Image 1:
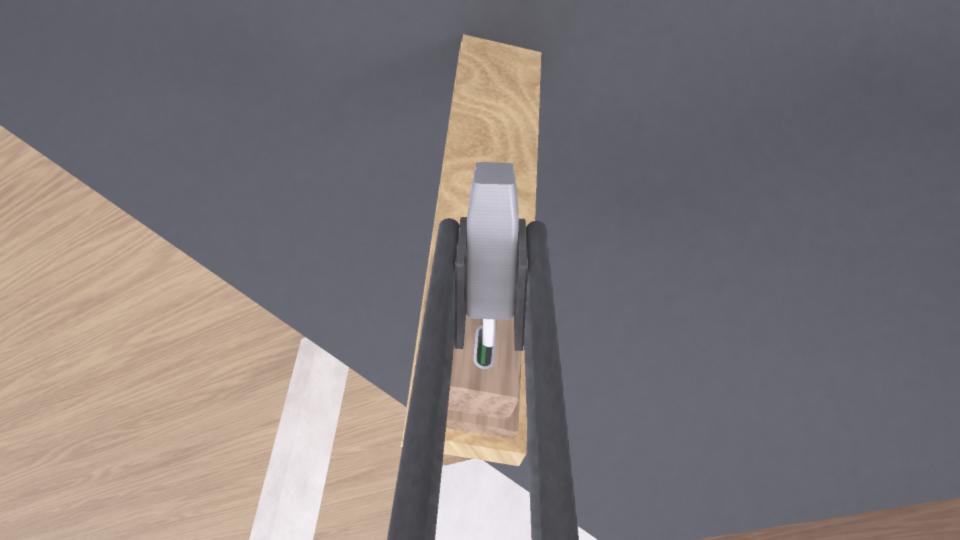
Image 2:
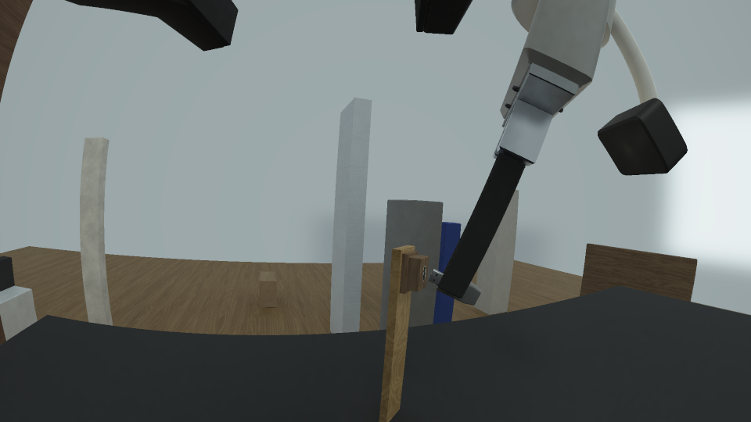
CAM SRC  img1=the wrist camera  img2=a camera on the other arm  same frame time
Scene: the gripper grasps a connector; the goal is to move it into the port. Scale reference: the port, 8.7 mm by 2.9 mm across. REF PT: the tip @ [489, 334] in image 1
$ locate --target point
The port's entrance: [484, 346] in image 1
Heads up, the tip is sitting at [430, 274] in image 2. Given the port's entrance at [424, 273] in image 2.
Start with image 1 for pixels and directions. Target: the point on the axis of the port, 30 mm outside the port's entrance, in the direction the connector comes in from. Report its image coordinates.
[526, 246]

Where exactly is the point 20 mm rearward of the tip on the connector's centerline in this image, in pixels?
[492, 237]

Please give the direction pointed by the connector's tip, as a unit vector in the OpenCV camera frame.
[-0.02, 0.87, 0.49]

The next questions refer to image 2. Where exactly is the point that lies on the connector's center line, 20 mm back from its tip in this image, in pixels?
[460, 289]

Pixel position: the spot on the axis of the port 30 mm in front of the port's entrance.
[473, 280]

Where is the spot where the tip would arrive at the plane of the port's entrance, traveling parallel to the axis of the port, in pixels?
[424, 273]

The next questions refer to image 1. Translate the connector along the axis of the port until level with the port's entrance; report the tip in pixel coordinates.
[484, 346]

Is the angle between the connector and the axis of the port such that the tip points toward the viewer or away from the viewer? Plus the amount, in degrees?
toward, 18°

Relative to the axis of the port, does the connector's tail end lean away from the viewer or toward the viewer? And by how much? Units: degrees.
away, 18°

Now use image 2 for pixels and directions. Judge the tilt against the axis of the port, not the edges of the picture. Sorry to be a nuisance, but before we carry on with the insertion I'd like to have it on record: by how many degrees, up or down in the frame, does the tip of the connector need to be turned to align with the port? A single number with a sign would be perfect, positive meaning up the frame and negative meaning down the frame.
-18°

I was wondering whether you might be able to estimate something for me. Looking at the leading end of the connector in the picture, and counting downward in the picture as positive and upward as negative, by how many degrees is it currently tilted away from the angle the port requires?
-18°
